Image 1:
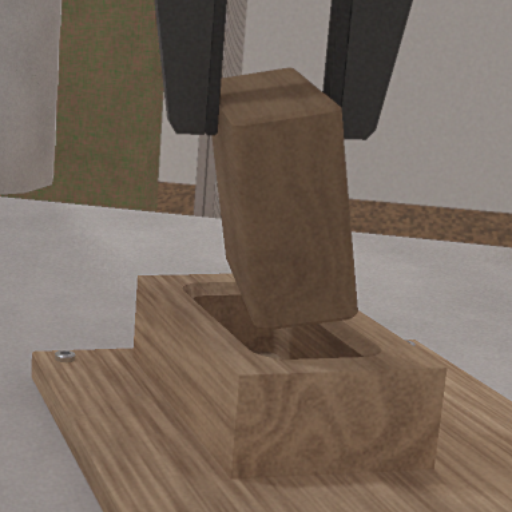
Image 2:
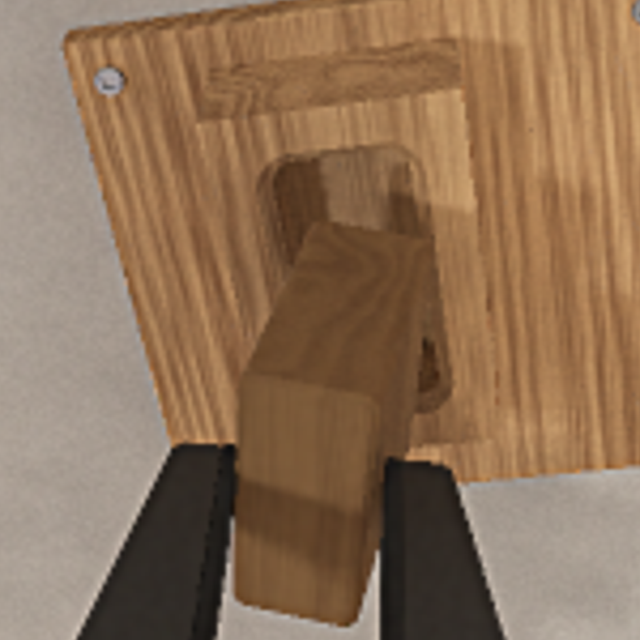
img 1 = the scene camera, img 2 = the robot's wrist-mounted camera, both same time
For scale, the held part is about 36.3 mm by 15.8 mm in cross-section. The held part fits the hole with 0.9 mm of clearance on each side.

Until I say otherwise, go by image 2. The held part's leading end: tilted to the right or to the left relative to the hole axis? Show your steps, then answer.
Leading end at (362, 343)
30 mm back along its center line: (307, 492)
If it were straight, that would be at (356, 486)
The difference has a component of 49.6 px to the left
At about 8.66 px/mm, that's 49.6 / 8.66 = 5.7 mm
Its rear end leans asin(5.7 / 30) = 11° that way, so its leading end points to the right
So: right

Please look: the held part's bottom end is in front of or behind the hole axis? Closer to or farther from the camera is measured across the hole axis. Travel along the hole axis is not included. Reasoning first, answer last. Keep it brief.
Image 2: leading end at (362, 343), hole at (359, 291)
Image 1: leading end at (286, 286), hole at (273, 316)
Let g be the gap along the axis, d the offset away from image 2's camera, and s the offset to the right in image 2
s ≈ 0.8 mm
In image 2 it looks 6.7 mm out along the axis: 0.52 g + 0.85 d = 6.7
In image 1 it looks 5.2 mm out along the axis: 0.96 g - 0.29 d + 0.07 s = 5.2
Solving: g = 6.5 mm, d = 3.9 mm
So: behind

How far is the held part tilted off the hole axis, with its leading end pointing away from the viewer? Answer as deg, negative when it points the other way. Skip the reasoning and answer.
-3

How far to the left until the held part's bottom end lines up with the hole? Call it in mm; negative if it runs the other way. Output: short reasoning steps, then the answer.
Leading end at (362, 343), hole at (359, 291)
Gap along the axis ≈ 6.5 mm
Pushed straight in, it lands at (363, 316)
Its miss has a component of 5.7 px to the right
Scale that way ≈ 7.47 px/mm
Offset = 5.7 / 7.47 = 0.8 mm
So: 0.8

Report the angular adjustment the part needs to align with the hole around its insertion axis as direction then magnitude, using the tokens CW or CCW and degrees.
CCW 13

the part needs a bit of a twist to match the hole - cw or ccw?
ccw

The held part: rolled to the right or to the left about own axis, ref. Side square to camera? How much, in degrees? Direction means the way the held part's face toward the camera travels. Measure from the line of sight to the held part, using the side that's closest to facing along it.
12° left
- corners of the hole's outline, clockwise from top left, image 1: (188, 285), (278, 283), (375, 352), (268, 355)
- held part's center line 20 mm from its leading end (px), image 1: (275, 172)
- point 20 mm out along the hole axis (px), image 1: (283, 203)
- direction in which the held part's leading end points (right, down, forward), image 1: [0.17, 0.94, 0.29]
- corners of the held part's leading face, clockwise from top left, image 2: (317, 220), (429, 241), (403, 453), (303, 433)
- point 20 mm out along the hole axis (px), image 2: (355, 377)
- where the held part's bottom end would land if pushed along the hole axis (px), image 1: (283, 323)
